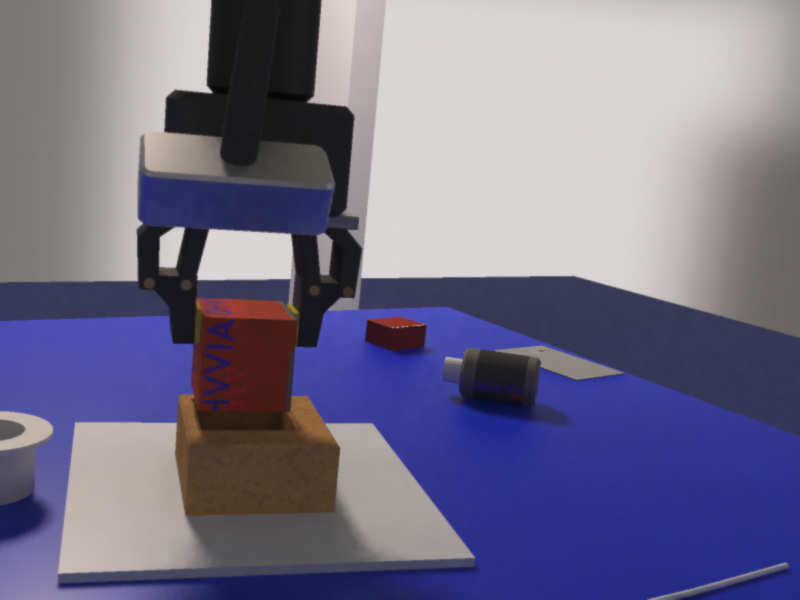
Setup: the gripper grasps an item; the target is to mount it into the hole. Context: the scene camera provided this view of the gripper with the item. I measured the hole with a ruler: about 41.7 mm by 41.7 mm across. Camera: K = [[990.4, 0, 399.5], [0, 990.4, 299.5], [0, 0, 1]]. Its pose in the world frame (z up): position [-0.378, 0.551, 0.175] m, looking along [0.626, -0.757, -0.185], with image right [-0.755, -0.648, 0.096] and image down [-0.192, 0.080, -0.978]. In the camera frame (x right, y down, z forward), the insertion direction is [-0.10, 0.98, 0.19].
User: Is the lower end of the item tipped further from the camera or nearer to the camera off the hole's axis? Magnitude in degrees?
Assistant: 0 degrees

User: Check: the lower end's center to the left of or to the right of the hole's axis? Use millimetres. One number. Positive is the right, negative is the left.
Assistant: -3.0

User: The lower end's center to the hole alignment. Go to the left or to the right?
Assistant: Right

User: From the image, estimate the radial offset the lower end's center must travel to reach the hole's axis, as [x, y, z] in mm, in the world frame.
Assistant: [-1.1, -3.0, 0.0]

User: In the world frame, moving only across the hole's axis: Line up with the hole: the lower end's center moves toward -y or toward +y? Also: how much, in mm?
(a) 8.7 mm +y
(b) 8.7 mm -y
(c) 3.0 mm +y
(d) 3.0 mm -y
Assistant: d

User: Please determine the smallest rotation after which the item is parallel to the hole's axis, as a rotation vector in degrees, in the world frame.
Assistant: [0, 0, 0]

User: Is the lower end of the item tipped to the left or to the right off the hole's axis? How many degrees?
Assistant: 0 degrees

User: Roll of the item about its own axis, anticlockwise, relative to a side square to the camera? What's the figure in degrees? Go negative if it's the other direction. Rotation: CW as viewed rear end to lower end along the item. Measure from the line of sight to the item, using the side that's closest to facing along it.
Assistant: +8
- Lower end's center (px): [239, 397]
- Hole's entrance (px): [244, 414]
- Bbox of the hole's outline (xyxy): [194, 399, 298, 429]
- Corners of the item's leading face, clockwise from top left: [190, 384], [276, 385], [290, 412], [197, 411]
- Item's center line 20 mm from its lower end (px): [242, 355]
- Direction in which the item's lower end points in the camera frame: [-0.10, 0.98, 0.19]
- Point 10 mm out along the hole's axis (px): [246, 392]
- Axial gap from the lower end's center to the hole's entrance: 7.8 mm
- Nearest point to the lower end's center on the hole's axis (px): [246, 397]
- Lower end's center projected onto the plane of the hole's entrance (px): [238, 414]
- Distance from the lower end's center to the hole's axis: 3.2 mm
